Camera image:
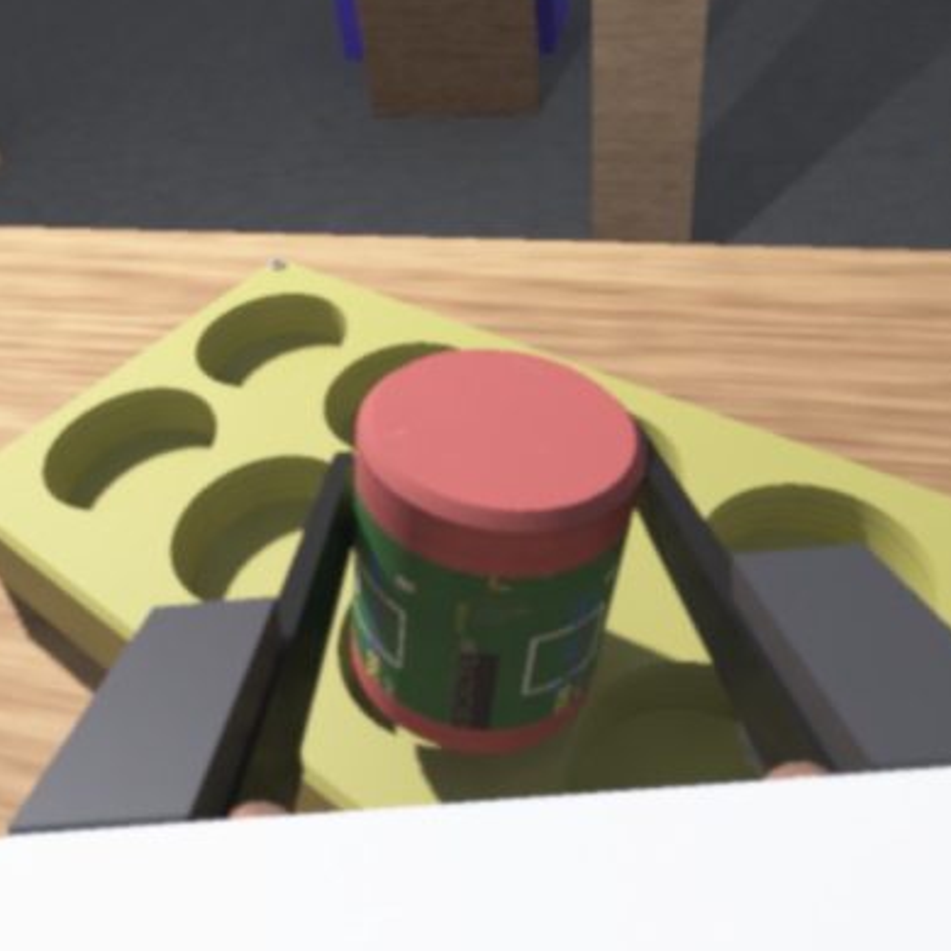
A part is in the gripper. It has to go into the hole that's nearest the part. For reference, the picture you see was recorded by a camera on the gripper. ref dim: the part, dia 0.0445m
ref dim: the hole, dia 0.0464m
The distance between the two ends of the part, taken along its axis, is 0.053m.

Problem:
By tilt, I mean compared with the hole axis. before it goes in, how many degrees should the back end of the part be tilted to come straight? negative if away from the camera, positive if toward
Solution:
+5°
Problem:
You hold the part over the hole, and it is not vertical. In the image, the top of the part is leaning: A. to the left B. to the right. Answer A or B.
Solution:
B
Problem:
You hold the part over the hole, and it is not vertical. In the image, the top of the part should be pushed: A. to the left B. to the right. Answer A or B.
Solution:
A
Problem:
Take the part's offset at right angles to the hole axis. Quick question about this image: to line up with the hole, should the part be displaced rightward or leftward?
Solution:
It should be displaced leftward.
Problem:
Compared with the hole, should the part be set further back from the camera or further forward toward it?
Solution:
Further back
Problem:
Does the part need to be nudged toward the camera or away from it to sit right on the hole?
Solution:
Away from it
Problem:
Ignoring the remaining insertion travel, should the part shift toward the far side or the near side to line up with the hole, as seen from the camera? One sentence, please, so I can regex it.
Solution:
It should shift toward the far side.
